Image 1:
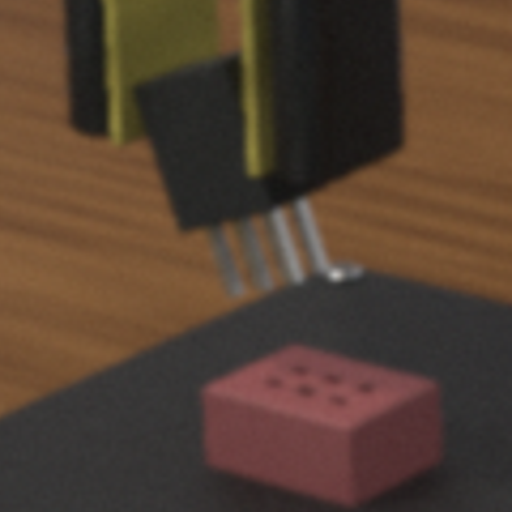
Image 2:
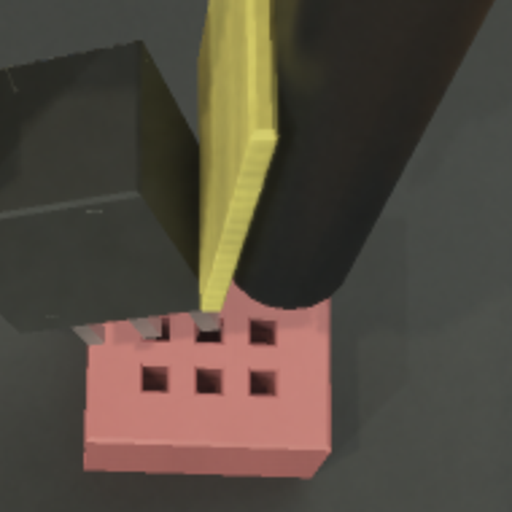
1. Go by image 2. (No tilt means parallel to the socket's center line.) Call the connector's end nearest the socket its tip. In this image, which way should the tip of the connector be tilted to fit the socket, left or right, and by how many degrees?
Left, 21.0 degrees
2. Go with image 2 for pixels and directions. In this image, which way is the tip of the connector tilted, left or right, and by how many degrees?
Right, 21.0 degrees
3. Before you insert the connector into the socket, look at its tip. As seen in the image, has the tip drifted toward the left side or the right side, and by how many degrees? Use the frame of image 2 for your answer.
The right side, 21.0 degrees
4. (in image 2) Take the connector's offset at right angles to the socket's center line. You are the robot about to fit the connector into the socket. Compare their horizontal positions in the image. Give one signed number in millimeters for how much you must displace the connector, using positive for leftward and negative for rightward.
-6.2 mm
